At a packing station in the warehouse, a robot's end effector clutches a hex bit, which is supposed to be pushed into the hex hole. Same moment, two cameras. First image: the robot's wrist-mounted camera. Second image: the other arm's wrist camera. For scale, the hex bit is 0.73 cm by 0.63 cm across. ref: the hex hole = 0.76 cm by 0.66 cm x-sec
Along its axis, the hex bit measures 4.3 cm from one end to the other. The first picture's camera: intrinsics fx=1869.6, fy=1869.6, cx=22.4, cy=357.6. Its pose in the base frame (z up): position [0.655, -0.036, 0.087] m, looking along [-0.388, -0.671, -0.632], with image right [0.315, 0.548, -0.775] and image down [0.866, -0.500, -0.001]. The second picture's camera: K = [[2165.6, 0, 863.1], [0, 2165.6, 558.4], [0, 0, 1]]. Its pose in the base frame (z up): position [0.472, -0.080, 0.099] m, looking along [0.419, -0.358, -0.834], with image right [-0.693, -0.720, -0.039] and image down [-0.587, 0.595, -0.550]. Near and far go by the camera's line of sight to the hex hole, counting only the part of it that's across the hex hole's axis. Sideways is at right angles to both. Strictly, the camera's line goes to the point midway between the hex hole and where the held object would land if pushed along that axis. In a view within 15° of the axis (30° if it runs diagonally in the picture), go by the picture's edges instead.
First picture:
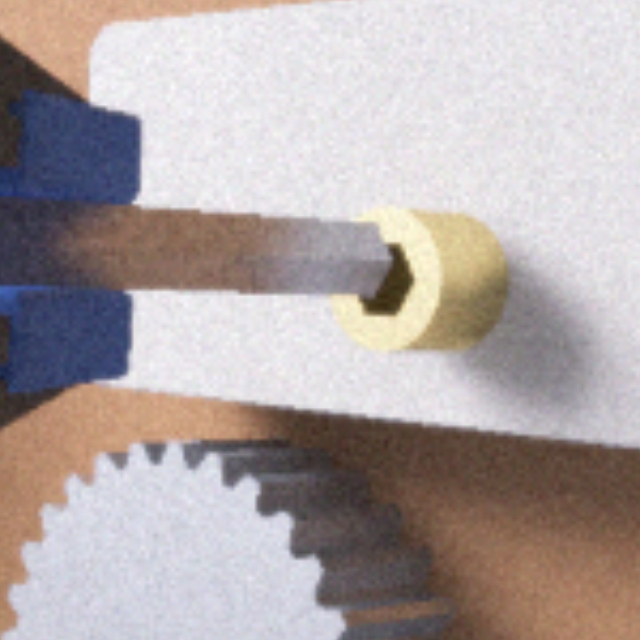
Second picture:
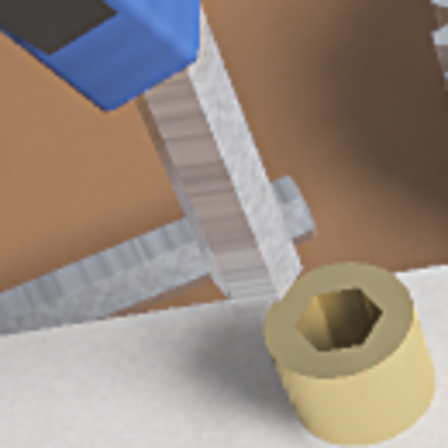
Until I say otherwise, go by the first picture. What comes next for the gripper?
Shift the hex bit 2 mm toward the bottom of the picture and 5 mm away from the viewer. Then slide it straight in.
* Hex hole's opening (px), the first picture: (382, 279)
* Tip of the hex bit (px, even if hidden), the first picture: (362, 259)
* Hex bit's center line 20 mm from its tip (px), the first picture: (192, 250)
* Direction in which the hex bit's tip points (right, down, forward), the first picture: [0.77, 0.00, 0.63]
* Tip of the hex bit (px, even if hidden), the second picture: (259, 278)
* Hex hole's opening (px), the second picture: (339, 319)
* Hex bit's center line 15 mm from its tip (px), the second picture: (206, 150)
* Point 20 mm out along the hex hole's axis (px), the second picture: (277, 156)
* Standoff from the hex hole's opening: 8 mm
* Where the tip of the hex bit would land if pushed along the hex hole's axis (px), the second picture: (286, 342)
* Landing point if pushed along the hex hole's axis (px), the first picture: (424, 262)
